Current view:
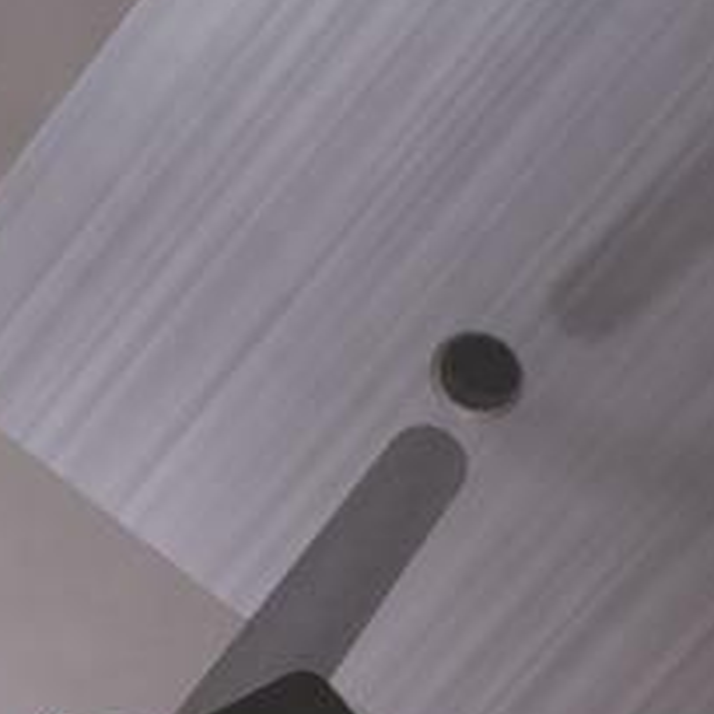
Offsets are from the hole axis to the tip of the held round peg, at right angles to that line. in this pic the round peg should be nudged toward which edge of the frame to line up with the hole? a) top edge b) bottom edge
a

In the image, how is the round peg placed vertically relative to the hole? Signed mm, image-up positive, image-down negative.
-3.5 mm

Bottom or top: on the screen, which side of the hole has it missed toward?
bottom

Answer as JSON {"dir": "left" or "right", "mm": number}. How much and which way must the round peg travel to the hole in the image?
{"dir": "right", "mm": 1.4}
